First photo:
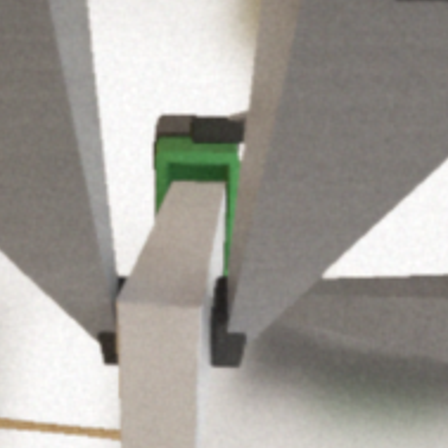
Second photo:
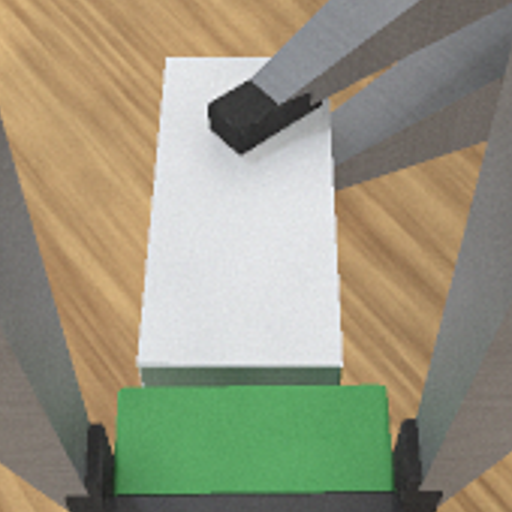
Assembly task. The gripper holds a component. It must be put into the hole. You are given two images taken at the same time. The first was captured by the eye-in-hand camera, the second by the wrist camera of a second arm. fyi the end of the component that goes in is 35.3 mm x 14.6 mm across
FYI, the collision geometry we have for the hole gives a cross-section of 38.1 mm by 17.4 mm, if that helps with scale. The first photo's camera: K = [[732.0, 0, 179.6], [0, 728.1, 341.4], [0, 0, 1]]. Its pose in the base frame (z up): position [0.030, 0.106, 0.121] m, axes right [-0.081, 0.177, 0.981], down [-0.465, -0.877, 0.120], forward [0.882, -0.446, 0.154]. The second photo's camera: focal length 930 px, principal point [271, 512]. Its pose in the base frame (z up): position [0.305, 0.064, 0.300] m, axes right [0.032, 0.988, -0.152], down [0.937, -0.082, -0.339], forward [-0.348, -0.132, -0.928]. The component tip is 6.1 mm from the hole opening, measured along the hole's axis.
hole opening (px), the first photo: [196, 229]
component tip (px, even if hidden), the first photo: [197, 243]
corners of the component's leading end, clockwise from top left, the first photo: [174, 182], [224, 184], [219, 299], [173, 297]
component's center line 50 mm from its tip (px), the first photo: [180, 311]
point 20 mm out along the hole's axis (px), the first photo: [198, 252]
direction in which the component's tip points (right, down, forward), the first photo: [0.10, -0.43, 0.90]
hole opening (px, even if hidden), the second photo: [253, 422]
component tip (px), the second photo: [240, 392]
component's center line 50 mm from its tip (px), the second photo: [244, 199]
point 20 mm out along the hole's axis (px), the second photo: [252, 328]
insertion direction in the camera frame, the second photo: [0.02, 0.91, -0.42]
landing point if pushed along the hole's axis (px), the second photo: [240, 422]
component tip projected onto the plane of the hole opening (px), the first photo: [197, 236]
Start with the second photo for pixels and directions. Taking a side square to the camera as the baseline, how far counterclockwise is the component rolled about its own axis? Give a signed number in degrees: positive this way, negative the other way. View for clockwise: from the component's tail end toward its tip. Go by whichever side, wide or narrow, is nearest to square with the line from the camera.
-1.8
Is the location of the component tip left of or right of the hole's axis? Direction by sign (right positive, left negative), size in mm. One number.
-2.2
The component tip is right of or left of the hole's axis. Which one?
left
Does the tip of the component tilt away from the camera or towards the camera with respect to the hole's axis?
towards
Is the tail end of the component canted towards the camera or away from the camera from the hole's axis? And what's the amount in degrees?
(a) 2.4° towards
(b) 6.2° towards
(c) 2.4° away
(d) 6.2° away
d
